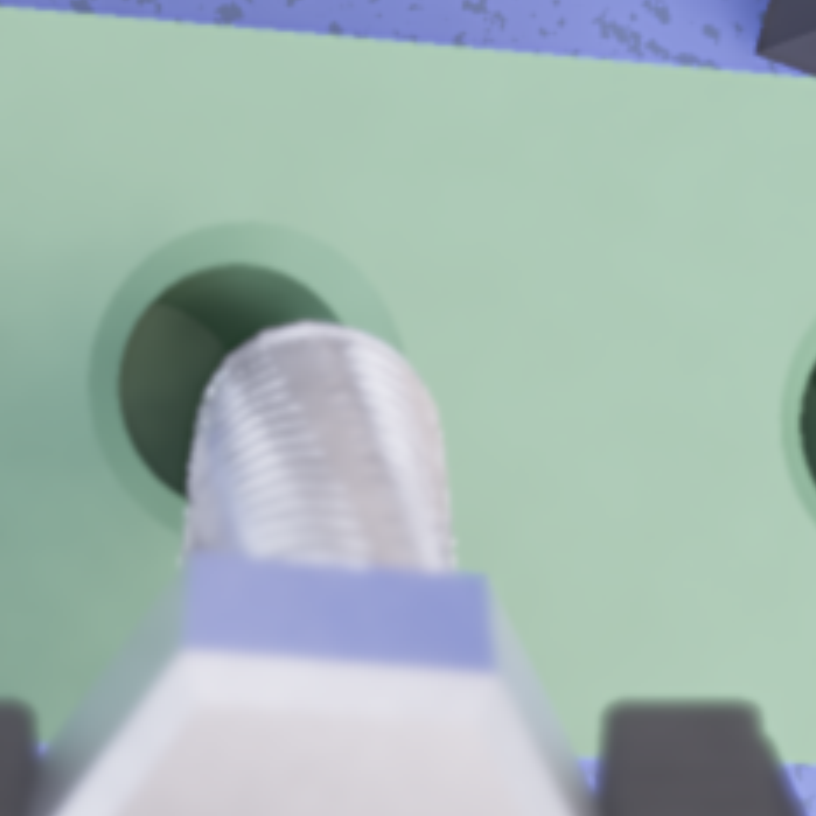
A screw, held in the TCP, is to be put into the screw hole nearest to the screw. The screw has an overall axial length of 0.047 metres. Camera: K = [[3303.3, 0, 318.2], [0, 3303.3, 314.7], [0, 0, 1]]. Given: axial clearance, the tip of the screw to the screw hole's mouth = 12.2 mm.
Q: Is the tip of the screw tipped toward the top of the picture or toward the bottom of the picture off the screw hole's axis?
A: up
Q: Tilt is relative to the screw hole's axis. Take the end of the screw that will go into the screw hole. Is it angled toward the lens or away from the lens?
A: Away from the lens
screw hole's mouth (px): (250, 386)
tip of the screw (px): (318, 434)
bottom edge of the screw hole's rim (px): (273, 511)
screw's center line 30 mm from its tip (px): (318, 706)
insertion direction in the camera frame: [-0.28, 0.08, 0.96]
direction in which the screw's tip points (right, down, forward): [0.00, -0.32, 0.95]
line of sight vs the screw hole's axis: 15.3°
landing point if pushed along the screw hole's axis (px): (252, 444)
